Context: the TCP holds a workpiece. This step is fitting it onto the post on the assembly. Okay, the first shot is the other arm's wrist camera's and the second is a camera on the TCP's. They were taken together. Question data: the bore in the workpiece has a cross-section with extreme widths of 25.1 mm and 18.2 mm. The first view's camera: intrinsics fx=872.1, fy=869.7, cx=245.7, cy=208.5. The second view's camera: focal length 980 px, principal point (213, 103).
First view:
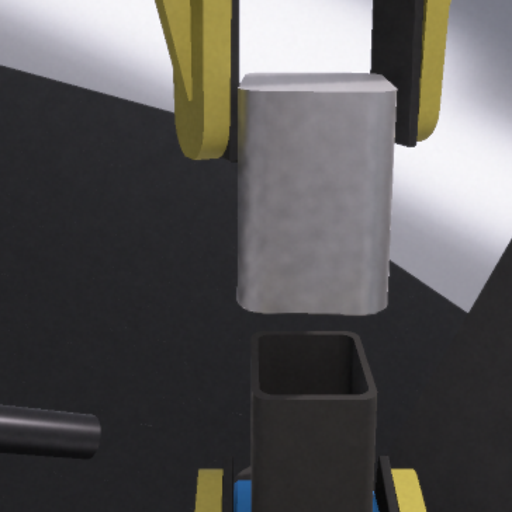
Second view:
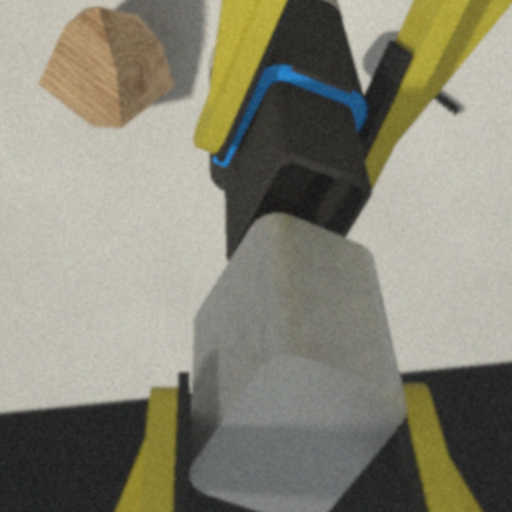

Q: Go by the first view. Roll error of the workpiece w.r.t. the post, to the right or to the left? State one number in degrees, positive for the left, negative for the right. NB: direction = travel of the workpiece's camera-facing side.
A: 3
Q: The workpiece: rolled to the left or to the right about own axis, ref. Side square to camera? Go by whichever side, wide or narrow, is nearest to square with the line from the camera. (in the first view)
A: Right
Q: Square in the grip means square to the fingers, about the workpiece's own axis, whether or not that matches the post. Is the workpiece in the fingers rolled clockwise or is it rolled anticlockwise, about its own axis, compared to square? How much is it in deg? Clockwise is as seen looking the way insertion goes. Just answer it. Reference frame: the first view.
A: 27° clockwise
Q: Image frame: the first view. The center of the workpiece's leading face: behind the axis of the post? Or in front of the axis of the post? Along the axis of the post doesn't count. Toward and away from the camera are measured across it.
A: Behind
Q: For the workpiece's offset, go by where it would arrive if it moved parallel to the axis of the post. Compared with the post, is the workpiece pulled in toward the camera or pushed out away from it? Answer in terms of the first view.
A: Pushed out
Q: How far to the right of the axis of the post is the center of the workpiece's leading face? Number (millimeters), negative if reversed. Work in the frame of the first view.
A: -0.1
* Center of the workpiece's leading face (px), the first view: (310, 282)
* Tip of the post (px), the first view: (309, 362)
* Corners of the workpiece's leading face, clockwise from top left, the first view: (245, 253), (372, 256), (390, 317), (235, 313)
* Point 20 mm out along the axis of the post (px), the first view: (312, 227)
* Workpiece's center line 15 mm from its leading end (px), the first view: (312, 182)
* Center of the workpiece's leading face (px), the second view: (282, 292)
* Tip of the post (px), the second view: (297, 224)
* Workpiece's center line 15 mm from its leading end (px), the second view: (288, 362)
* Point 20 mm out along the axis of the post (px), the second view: (308, 307)
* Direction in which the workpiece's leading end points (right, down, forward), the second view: [0.00, -0.49, 0.87]
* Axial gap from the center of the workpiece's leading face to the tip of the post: 9.9 mm
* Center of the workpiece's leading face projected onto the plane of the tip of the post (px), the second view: (278, 252)
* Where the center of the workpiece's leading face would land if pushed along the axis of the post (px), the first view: (309, 344)
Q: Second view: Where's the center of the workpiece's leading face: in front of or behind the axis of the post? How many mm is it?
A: 5.3 mm behind
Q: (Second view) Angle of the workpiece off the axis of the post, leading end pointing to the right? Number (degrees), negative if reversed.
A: 0
